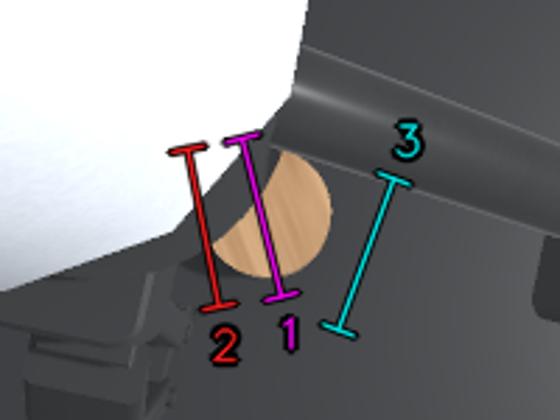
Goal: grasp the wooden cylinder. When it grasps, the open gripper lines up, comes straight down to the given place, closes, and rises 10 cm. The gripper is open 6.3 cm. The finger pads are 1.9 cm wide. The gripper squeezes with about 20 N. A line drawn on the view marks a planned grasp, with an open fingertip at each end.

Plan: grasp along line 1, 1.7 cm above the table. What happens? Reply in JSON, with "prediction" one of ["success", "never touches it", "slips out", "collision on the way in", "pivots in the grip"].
{"prediction": "success"}
